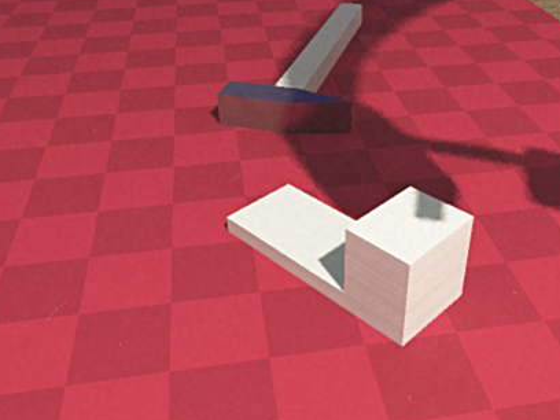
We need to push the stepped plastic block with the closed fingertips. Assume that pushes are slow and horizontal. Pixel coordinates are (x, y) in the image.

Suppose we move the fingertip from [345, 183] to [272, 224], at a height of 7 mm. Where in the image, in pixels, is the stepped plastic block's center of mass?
[372, 254]

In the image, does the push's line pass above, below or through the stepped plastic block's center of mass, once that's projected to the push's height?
Above it

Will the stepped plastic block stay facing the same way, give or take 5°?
No
